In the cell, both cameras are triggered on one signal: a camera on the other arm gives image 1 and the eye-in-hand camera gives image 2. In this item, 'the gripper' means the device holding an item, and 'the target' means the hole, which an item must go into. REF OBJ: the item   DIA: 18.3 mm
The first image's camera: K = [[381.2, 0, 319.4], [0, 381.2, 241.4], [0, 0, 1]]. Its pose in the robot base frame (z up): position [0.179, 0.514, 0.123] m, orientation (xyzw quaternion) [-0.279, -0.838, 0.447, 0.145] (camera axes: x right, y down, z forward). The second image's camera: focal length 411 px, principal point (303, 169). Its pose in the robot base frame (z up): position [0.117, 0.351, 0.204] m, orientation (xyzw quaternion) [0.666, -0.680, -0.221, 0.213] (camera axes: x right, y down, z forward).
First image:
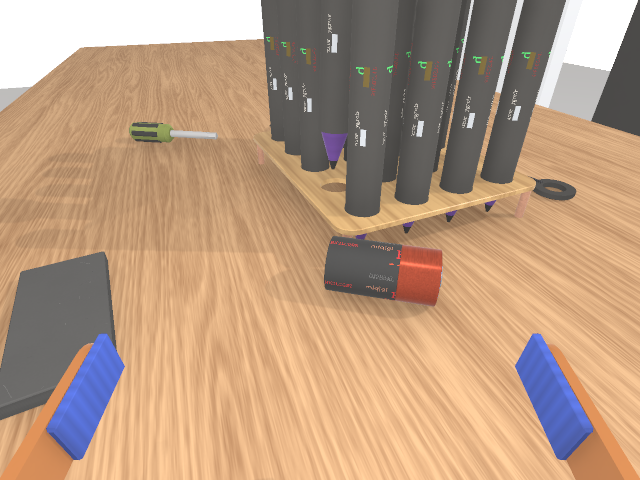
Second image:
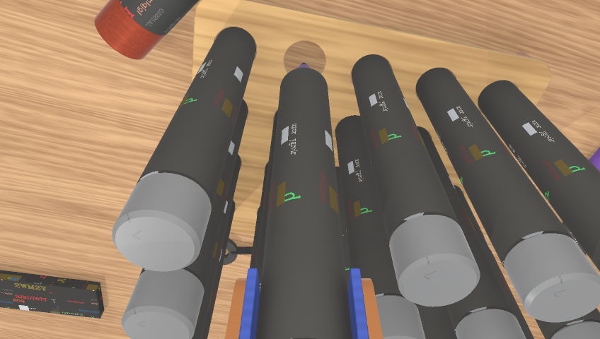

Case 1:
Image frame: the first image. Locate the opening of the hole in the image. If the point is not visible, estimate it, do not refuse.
(336, 184)
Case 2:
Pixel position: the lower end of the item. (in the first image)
(332, 169)
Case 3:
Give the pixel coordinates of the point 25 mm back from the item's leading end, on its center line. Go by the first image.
(335, 125)
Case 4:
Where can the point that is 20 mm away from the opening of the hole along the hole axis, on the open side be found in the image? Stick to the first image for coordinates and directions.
(336, 152)
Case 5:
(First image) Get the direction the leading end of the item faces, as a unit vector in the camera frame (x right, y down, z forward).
[-0.03, 0.85, 0.53]
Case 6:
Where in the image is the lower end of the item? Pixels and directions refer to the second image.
(303, 64)
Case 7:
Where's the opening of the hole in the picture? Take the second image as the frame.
(304, 61)
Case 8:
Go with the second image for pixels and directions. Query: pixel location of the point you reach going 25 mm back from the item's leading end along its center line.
(303, 92)
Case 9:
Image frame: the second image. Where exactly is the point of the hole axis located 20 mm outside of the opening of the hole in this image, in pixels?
(304, 79)
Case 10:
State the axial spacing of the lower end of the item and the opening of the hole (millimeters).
10.9
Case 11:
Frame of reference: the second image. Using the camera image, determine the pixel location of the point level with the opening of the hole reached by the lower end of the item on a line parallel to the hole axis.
(304, 55)
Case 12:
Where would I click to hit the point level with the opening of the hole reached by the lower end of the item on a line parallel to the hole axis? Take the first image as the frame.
(332, 186)
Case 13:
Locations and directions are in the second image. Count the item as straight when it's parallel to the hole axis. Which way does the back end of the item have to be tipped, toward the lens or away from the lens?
Toward the lens
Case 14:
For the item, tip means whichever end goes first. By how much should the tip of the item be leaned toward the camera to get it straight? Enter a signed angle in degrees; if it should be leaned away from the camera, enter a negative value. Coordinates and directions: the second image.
-3°
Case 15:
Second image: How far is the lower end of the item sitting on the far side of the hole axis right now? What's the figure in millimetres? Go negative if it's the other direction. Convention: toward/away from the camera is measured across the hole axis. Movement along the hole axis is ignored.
-2.9
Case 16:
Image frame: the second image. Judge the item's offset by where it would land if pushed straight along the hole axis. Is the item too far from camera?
No
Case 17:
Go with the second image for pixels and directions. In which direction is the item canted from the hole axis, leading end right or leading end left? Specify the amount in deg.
0°
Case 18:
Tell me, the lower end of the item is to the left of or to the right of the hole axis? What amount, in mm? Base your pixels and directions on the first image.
2.1 mm left
